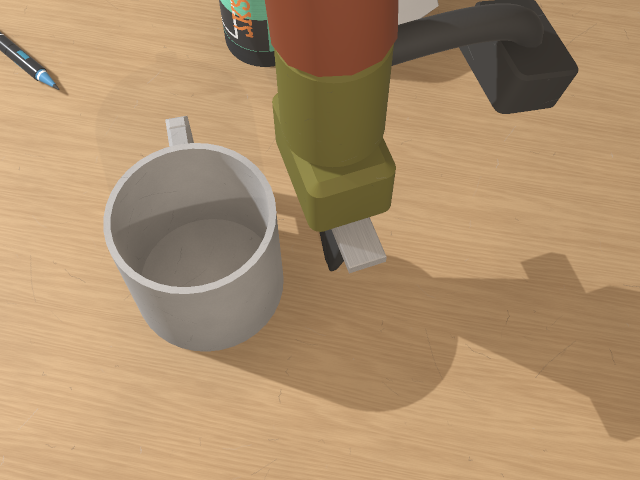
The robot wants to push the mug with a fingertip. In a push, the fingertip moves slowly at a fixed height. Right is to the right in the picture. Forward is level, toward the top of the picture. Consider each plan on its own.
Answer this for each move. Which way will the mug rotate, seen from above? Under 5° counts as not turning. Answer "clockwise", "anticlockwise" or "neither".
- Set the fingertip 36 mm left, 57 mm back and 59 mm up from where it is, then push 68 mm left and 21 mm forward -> clockwise
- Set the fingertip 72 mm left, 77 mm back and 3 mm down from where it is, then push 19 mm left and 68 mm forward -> clockwise
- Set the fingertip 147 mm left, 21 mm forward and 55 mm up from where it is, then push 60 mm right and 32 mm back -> anticlockwise
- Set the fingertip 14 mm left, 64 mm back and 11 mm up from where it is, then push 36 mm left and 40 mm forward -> neither
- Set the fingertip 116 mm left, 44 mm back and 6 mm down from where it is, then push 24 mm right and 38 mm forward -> clockwise
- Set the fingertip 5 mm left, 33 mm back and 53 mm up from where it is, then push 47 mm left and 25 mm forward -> neither
